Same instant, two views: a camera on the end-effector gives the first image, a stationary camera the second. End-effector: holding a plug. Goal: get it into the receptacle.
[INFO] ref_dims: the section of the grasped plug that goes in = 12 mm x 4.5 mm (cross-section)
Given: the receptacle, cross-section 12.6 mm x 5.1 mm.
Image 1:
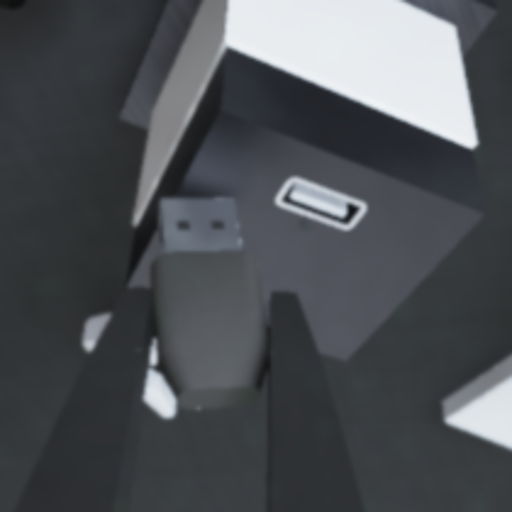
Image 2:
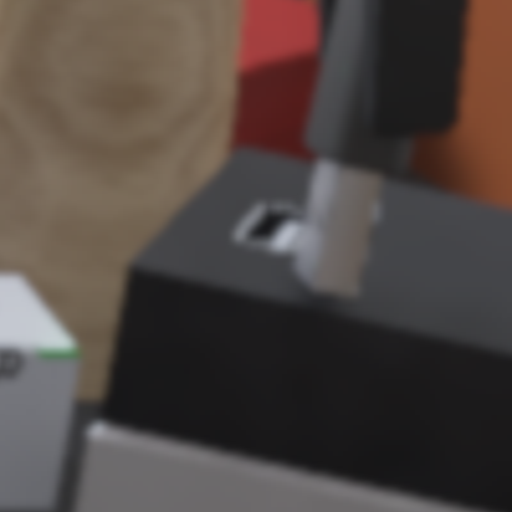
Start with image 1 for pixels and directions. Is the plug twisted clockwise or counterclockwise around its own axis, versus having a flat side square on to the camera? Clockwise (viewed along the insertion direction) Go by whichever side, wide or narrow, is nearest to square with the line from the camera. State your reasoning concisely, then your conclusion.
Across its leading end, its midline runs from (158, 207) to (233, 206)
Square to the camera, that would run from (158, 210) to (233, 202)
So it's rolled about 8° clockwise
Answer: Clockwise
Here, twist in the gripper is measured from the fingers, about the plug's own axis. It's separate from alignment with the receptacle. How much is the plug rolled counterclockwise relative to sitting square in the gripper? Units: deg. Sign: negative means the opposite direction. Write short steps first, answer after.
Across its leading end, its midline runs from (158, 207) to (233, 206)
Square in the fingers, that would run from (158, 209) to (233, 203)
So it's rolled about 6° clockwise
Answer: -6
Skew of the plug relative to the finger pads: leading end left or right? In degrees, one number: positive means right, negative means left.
-9
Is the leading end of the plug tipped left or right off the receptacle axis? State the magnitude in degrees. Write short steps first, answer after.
Leading end at (196, 206)
30 mm back along its center line: (215, 369)
If it were straight, that would be at (178, 359)
The difference has a component of 36.2 px right
At about 7.22 px/mm, that's 36.2 / 7.22 = 5.0 mm
Its back end leans asin(5.0 / 30) = 10° that way, so its leading end points left
Answer: Left, 10°
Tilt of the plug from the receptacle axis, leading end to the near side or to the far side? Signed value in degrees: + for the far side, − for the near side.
-5
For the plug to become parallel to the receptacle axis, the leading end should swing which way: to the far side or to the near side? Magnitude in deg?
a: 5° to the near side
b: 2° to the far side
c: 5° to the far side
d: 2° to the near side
c
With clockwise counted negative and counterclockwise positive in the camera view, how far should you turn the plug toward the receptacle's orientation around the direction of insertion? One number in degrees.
-18°
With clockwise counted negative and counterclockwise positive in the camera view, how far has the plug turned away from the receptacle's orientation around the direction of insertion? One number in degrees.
+18°
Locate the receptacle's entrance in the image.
(321, 204)
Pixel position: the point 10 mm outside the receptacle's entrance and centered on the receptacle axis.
(321, 249)
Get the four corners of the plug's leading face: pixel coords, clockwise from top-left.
(158, 197), (235, 196), (232, 215), (158, 216)
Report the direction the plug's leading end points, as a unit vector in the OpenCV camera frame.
[-0.14, -0.83, 0.54]
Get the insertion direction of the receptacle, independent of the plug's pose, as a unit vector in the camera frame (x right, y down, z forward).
[0.03, -0.78, 0.62]
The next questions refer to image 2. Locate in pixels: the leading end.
(324, 284)
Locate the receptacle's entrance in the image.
(278, 227)
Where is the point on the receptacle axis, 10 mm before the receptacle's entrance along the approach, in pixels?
(296, 132)
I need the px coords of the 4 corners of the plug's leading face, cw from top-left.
(293, 269), (338, 278), (356, 299), (309, 290)
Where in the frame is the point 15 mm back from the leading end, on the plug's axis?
(360, 129)
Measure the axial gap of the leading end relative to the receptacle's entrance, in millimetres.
1.3 mm
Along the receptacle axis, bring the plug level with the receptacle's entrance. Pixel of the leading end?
(321, 297)
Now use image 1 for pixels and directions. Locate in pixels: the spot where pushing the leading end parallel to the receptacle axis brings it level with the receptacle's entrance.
(196, 201)
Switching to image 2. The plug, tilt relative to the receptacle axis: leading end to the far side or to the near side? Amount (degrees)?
Near side, 11°
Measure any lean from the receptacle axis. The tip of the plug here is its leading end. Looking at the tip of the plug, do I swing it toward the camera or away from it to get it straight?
Away
